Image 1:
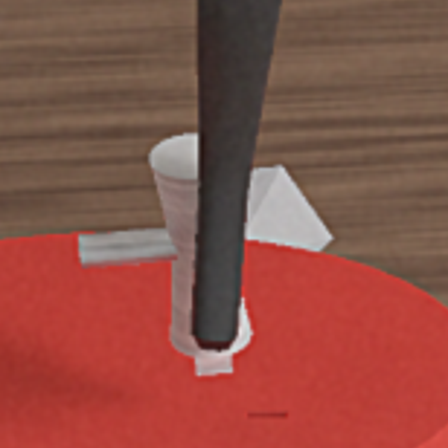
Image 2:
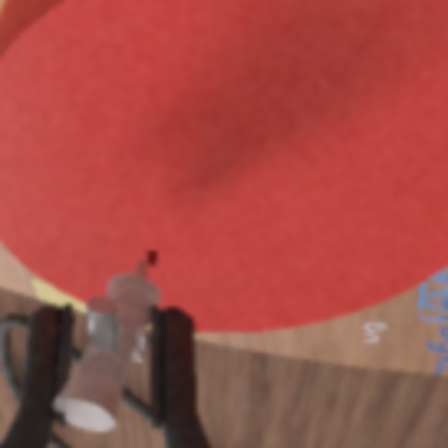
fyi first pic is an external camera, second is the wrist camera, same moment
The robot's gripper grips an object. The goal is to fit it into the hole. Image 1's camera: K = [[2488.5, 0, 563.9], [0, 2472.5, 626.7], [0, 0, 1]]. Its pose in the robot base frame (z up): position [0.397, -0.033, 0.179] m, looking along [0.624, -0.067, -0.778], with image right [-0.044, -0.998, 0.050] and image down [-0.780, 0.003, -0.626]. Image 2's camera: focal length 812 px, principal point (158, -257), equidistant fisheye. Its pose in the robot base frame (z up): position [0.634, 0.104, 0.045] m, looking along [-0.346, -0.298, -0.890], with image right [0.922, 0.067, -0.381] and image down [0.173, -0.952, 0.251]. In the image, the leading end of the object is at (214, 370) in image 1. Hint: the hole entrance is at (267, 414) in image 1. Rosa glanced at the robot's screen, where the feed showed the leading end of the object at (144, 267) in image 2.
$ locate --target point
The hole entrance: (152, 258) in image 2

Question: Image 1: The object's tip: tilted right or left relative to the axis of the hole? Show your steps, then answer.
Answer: Tip at (214, 370)
30 mm back along its center line: (192, 157)
If it were straight, that would be at (204, 126)
The difference has a component of 11.7 px left
At about 9.04 px/mm, that's 11.7 / 9.04 = 1.3 mm
Its back end leans asin(1.3 / 30) = 2° that way, so its tip points right
Answer: right
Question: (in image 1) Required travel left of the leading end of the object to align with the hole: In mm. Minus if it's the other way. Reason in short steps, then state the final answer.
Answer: Tip at (214, 370), hole at (267, 414)
Gap along the axis ≈ 6.4 mm
Pushed straight in, it lands at (216, 419)
Its miss has a component of 51.0 px left
Scale that way ≈ 8.37 px/mm
Offset = 51.0 / 8.37 = 6.1 mm
Answer: -6.1
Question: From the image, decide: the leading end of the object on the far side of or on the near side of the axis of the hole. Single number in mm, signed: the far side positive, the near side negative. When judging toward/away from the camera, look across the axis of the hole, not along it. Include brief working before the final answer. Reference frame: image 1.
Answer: Image 1: tip at (214, 370), hole at (267, 414)
Image 2: tip at (144, 267), hole at (152, 258)
Let g be the gap along the axis, d the offset away from image 1's camera, and s the offset to the right in image 1
s ≈ -6.1 mm
In image 1 it looks 5.3 mm out along the axis: 0.91 g + 0.4 d = 5.3
In image 2 it looks -1.3 mm across the axis (right is positive): 1.0 d + 0.01 s = -1.3
Solving: g = 6.4 mm, d = -1.2 mm
Answer: -1.2
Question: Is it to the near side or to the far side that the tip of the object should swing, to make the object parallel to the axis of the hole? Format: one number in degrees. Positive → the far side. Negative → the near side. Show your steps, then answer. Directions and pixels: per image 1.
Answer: If it were straight, the object would be seen about 67° from end-on
It's seen about 52° from end-on
Its back end leans 67 - 52 = 15° to the near side, so its tip points to the far side
Answer: -15
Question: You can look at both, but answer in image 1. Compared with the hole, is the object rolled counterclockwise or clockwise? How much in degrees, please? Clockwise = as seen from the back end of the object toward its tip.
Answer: Unclear from this view: somewhere between 13° clockwise and 19° counterclockwise. I'd look again from closer, or from another side.
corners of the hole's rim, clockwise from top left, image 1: (247, 410), (287, 411), (286, 417), (246, 417)
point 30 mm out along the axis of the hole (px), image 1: (259, 176)
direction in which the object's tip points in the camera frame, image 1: [-0.02, 0.72, 0.70]
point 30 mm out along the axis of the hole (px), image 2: (151, 405)
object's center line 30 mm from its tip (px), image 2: (84, 414)
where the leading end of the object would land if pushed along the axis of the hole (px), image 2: (144, 238)
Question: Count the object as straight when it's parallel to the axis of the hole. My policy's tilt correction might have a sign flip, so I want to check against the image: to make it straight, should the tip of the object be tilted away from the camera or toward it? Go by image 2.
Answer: The tip should be tilted toward the camera.
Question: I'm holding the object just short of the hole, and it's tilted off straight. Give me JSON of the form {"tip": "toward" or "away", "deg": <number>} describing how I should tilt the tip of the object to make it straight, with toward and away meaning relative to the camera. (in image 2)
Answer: {"tip": "toward", "deg": 2}
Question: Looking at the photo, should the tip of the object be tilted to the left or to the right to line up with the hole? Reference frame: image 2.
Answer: To the left.
